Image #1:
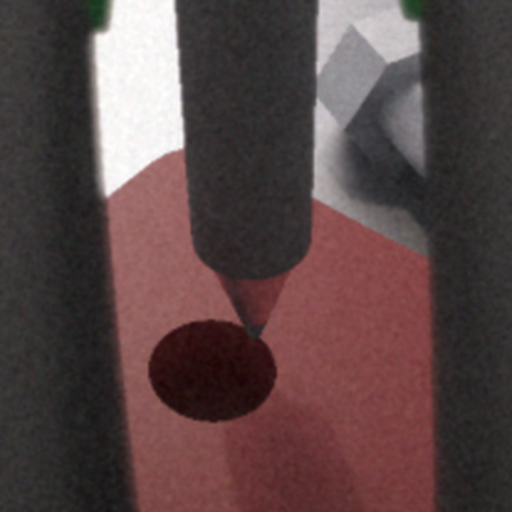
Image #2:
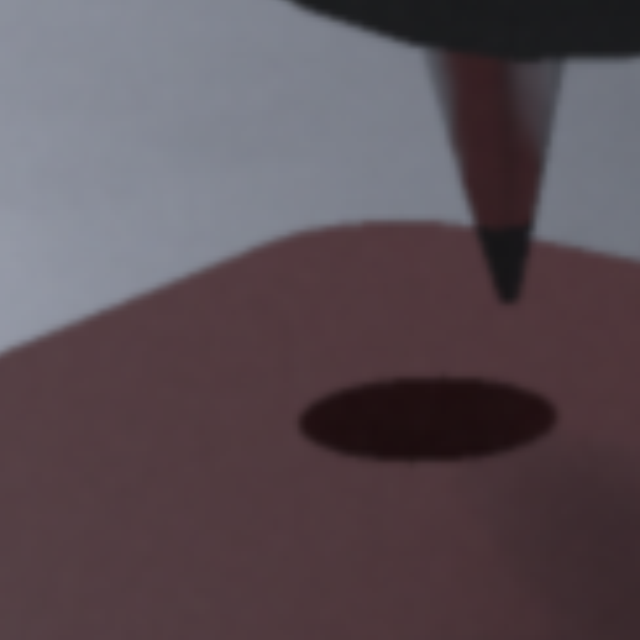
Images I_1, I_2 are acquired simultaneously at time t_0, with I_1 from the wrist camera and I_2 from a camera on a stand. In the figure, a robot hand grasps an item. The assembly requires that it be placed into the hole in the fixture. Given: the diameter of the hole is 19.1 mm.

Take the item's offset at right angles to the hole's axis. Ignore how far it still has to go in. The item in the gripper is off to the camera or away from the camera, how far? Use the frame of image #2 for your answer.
Away from the camera, 1.9 mm.
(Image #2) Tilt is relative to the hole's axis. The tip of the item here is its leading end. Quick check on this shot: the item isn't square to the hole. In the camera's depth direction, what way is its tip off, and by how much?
Toward the camera, 4°
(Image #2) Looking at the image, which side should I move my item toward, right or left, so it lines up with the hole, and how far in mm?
Left, 6.1 mm
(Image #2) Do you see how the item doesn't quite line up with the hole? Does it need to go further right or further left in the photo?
It needs to go further left.
